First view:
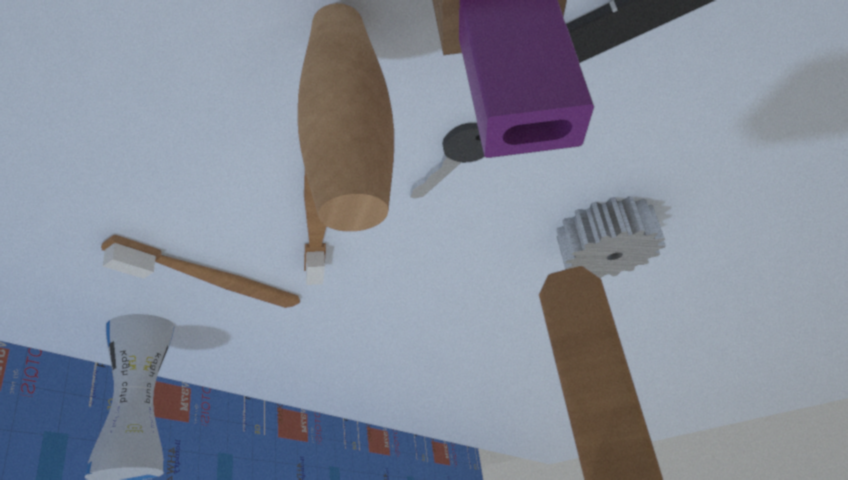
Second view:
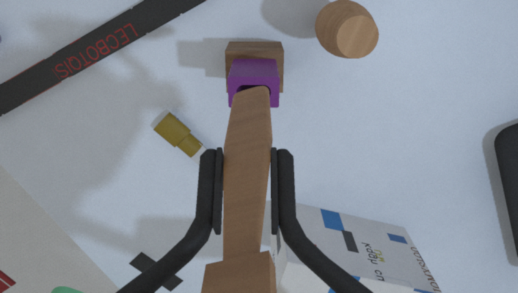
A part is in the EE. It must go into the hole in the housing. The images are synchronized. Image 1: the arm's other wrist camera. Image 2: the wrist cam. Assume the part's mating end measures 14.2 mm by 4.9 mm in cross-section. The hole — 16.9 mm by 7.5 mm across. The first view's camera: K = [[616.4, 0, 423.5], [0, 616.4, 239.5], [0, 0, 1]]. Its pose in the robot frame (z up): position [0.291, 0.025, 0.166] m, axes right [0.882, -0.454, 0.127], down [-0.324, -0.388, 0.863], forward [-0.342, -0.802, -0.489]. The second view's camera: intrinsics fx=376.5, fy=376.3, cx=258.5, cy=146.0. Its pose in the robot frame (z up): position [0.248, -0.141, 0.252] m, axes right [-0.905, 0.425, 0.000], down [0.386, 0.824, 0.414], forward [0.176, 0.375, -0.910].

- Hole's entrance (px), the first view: (537, 132)
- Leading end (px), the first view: (565, 272)
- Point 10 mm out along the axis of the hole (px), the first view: (546, 166)
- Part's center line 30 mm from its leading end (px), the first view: (601, 402)
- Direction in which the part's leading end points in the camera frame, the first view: [-0.13, -0.85, 0.51]
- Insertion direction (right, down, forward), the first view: [-0.13, -0.86, 0.49]
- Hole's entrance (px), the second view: (253, 92)
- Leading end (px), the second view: (251, 92)
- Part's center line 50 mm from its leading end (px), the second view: (247, 148)
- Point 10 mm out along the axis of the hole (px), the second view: (253, 98)
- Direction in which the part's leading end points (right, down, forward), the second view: [0.00, -0.44, 0.90]
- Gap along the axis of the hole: 33 mm
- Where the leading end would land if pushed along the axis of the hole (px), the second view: (252, 72)
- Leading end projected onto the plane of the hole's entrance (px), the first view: (534, 156)
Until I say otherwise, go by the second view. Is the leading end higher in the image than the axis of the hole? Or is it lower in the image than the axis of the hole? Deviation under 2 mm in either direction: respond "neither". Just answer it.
Higher
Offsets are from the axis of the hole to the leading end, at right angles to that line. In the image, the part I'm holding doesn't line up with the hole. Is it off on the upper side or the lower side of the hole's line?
upper
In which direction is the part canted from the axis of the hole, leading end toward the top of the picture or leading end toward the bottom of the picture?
Up
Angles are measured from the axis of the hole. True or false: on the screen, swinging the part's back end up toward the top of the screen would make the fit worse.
False
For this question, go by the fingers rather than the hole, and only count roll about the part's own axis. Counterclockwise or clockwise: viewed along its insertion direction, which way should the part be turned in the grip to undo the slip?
It should be turned clockwise in the grip.
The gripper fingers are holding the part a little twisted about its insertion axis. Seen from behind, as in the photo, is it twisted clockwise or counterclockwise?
Counterclockwise
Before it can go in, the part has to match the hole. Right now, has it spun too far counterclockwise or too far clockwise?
counterclockwise
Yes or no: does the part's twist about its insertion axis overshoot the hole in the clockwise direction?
No
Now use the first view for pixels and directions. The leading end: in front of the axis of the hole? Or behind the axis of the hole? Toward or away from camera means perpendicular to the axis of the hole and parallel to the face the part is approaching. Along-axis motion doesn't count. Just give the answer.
Behind
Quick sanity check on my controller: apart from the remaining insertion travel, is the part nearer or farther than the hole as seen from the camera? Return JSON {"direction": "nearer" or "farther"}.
{"direction": "farther"}
